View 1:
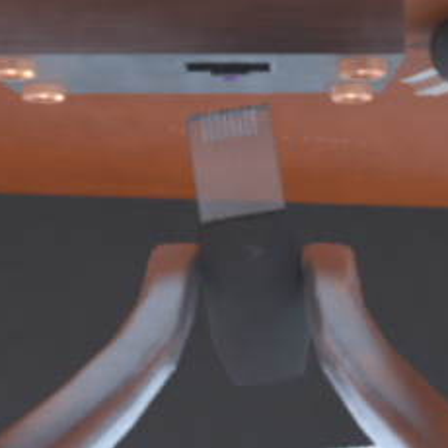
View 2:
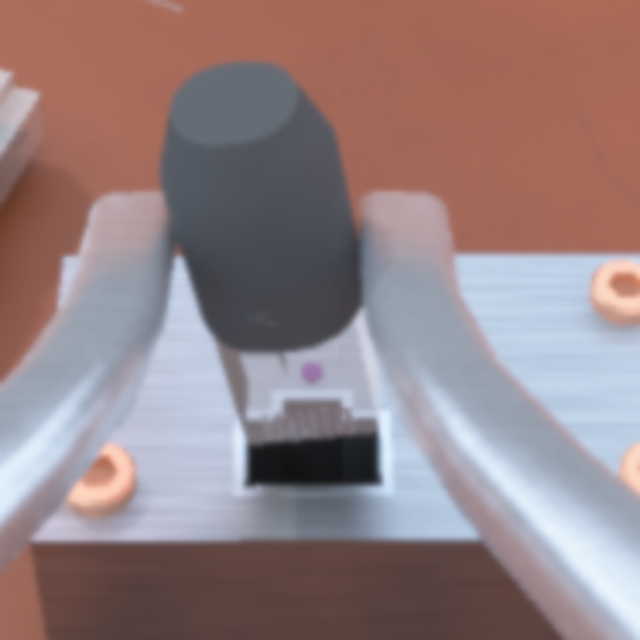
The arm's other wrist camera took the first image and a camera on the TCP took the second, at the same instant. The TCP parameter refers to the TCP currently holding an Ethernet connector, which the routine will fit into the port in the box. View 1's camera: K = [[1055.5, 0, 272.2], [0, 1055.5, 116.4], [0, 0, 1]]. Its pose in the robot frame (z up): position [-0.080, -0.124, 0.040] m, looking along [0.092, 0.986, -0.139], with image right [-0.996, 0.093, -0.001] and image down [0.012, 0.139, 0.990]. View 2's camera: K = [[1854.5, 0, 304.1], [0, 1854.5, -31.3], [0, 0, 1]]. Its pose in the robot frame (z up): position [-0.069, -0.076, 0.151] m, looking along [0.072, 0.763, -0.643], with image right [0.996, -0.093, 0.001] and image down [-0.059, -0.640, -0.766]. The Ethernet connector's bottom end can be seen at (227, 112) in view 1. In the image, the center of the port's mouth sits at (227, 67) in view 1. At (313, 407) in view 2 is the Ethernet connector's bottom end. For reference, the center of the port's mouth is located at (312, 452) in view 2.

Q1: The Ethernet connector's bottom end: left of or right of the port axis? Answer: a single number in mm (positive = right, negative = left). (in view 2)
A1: 0
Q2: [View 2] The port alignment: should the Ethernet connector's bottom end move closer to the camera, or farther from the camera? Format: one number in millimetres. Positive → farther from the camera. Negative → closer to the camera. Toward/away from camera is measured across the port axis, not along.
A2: 0
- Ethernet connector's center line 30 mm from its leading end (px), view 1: (261, 325)
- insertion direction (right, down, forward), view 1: [0.00, -0.99, 0.14]
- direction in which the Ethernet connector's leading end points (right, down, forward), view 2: [0.16, 0.75, 0.64]
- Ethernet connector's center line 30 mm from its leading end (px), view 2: (251, 169)
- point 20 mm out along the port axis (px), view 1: (226, 207)
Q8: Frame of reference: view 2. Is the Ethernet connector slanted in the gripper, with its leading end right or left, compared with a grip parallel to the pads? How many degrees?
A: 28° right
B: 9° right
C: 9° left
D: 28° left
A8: B
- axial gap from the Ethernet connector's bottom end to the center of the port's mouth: 7 mm
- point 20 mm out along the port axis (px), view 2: (313, 306)
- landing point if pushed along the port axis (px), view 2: (313, 453)
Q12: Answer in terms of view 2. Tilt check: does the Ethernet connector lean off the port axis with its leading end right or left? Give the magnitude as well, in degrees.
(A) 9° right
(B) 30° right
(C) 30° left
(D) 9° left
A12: A
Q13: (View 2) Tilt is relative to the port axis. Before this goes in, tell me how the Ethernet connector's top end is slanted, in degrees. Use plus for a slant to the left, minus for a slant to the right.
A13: +9°
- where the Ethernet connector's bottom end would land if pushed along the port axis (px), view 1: (227, 66)
